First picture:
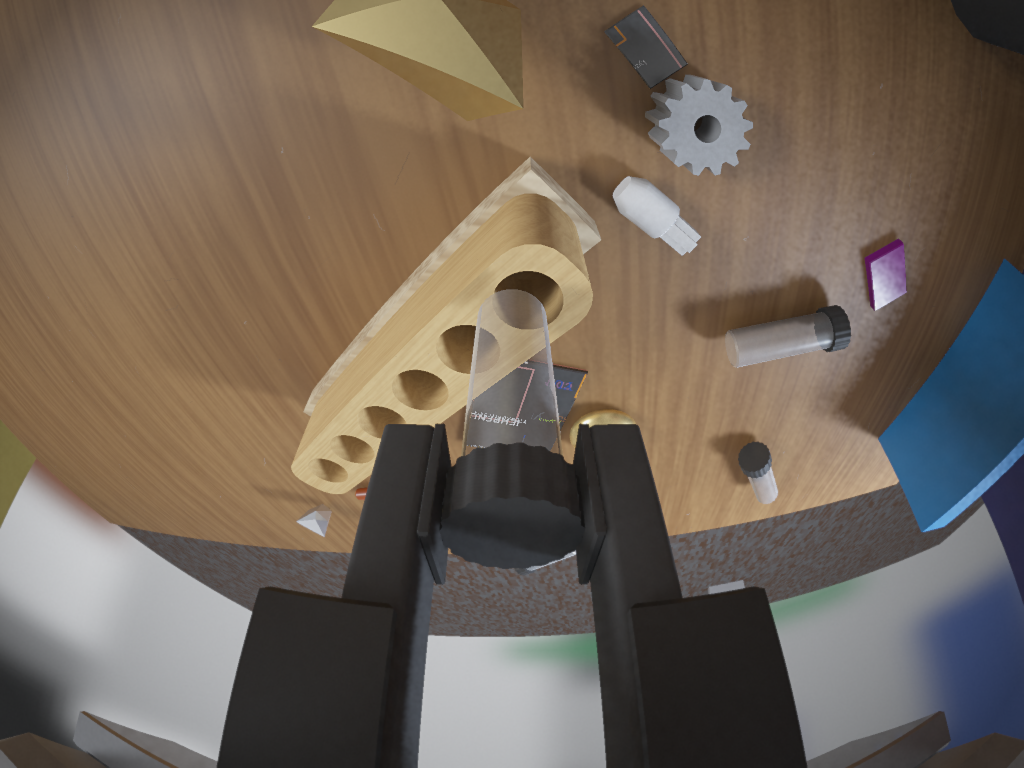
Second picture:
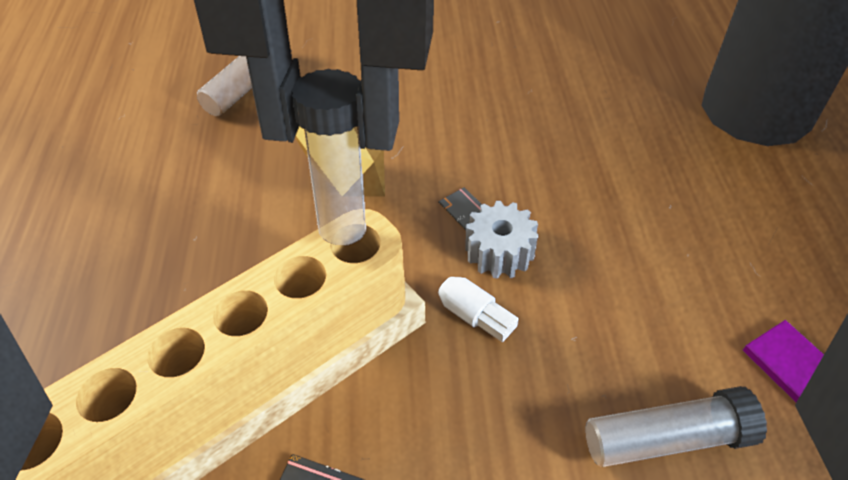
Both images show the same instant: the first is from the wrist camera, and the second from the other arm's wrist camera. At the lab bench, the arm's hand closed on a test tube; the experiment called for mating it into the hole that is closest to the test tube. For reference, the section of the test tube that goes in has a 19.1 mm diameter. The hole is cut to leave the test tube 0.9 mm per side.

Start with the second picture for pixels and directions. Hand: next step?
Tilt the test tube's rear end 2.7° to the left and 4.4° nearer to the camera, pivoting on its leading end. Move the test tube 4.3 mm to the right and 1.4 mm nearer to the camera. Then push it straight in.
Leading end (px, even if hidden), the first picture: (511, 318)
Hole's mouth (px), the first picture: (528, 301)
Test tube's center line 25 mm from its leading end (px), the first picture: (511, 374)
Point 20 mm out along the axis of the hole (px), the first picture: (528, 345)
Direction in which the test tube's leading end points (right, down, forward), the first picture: [0.00, -0.64, 0.77]
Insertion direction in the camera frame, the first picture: [0.02, -0.71, 0.71]
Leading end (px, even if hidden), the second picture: (342, 229)
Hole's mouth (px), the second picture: (355, 243)
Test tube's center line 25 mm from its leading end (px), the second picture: (337, 183)
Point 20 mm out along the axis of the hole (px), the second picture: (350, 211)
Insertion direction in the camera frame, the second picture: [0.02, 0.62, 0.78]
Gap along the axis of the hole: 8.3 mm
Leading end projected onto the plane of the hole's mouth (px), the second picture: (344, 242)
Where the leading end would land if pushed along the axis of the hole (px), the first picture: (512, 301)
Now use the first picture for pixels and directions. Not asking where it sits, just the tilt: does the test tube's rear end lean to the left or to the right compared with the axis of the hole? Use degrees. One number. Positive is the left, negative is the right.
-1.2
